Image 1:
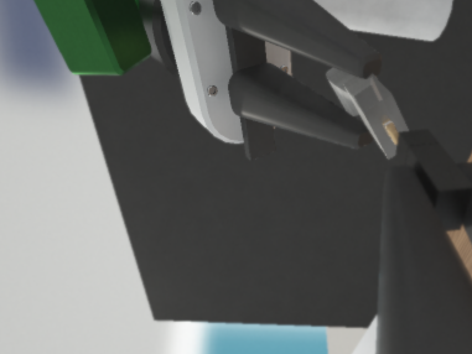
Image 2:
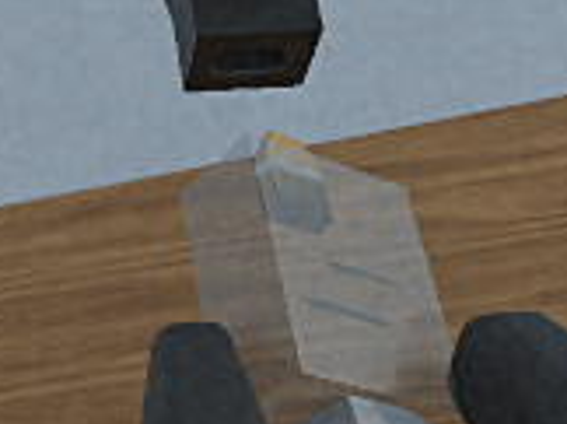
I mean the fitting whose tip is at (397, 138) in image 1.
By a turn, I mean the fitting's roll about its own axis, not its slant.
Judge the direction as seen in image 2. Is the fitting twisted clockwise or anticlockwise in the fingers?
Clockwise
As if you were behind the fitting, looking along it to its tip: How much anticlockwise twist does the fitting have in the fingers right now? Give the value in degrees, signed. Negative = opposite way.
-29
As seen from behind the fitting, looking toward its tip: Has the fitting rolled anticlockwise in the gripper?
No
